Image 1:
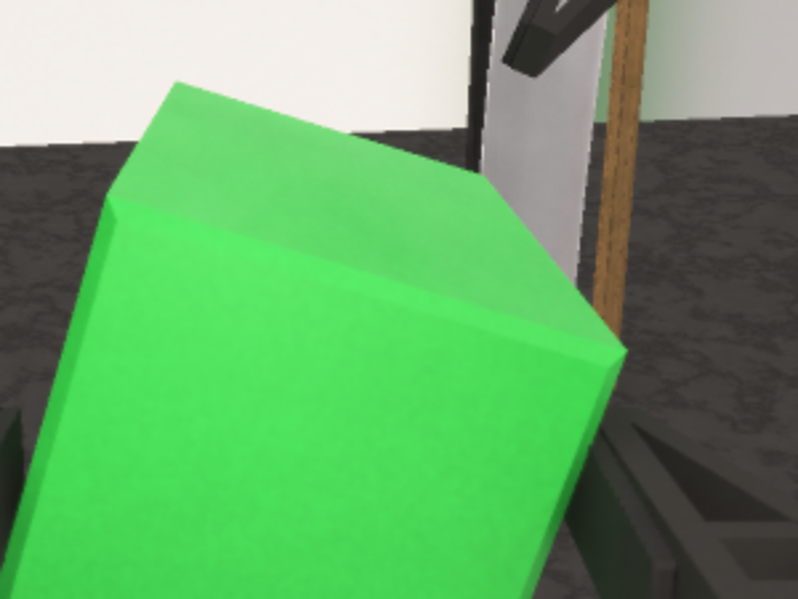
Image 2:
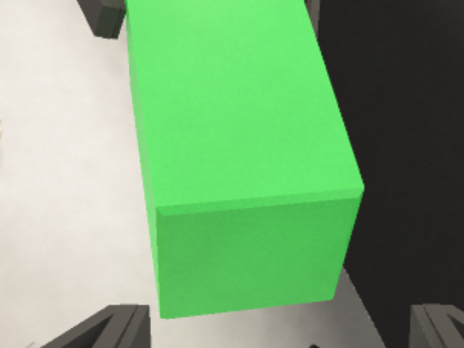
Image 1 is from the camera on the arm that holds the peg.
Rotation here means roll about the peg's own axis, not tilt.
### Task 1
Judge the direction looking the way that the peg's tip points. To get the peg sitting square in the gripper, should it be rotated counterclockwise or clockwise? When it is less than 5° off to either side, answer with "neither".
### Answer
Counterclockwise
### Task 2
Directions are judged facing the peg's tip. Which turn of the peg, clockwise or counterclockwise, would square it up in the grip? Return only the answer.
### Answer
Clockwise
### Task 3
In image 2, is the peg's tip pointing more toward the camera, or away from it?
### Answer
Toward
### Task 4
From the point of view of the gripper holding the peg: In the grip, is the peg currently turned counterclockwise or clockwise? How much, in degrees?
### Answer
17.3° clockwise
